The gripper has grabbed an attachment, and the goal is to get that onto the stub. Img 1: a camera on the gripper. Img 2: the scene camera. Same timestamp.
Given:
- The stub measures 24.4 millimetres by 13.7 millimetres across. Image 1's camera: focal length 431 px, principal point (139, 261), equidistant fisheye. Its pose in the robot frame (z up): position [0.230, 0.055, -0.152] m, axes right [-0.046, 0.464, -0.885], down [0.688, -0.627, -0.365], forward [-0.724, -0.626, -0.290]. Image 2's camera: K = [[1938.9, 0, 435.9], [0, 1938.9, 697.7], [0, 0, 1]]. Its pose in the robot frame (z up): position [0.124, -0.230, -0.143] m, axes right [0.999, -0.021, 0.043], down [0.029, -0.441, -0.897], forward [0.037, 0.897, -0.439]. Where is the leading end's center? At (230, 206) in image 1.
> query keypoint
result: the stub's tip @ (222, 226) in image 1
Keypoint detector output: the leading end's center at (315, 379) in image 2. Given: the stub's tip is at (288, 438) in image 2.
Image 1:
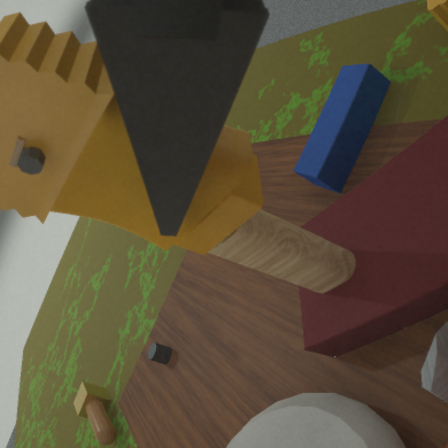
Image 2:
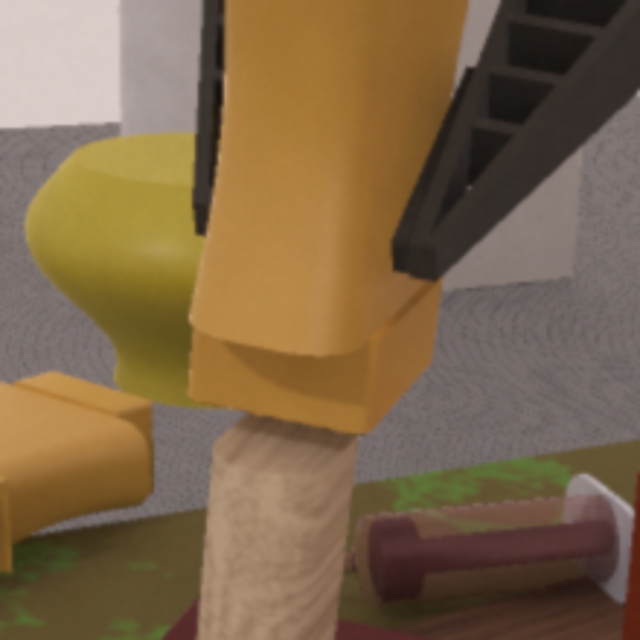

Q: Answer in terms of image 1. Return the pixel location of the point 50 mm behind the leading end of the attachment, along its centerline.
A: (85, 149)

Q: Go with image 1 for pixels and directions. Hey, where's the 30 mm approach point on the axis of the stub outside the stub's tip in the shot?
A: (144, 196)

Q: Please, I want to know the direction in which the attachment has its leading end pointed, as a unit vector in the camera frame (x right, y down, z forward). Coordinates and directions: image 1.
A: [0.90, 0.29, 0.34]

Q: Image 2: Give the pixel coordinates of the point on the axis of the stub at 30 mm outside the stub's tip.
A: (315, 178)

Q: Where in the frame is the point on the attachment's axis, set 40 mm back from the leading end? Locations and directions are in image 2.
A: (353, 32)

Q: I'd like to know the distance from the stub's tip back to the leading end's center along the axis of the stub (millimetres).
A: 4.2 mm

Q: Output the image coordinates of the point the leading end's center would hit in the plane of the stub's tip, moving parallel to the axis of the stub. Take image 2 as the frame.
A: (312, 412)

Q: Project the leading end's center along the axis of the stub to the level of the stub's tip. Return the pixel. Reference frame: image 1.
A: (240, 211)

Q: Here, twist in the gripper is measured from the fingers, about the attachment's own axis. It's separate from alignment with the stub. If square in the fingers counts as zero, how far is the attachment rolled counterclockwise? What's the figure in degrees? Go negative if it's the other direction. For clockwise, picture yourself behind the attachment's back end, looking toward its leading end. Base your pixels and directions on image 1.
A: 0

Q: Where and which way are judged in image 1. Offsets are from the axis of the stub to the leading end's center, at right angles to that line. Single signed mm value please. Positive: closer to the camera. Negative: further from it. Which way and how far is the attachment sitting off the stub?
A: 7.2

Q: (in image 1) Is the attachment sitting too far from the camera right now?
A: No

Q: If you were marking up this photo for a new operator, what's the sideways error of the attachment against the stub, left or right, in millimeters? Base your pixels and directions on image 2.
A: Right, 2.5 mm
